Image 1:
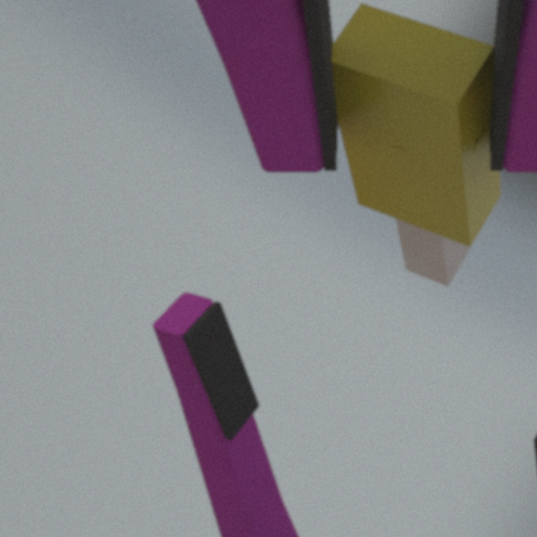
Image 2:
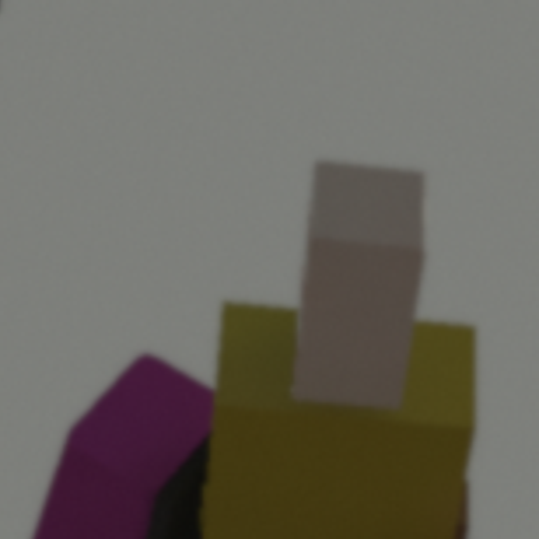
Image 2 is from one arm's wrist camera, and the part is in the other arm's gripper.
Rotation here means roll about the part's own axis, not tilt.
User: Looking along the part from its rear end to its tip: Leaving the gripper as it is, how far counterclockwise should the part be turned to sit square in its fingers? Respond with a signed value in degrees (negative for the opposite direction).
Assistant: +28
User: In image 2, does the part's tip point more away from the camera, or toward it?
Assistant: Toward
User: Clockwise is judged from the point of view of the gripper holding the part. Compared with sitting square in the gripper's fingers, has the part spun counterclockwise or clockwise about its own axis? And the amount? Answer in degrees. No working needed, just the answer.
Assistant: Clockwise, 28°
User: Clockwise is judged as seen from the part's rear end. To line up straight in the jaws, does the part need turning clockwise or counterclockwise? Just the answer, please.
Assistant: Counterclockwise
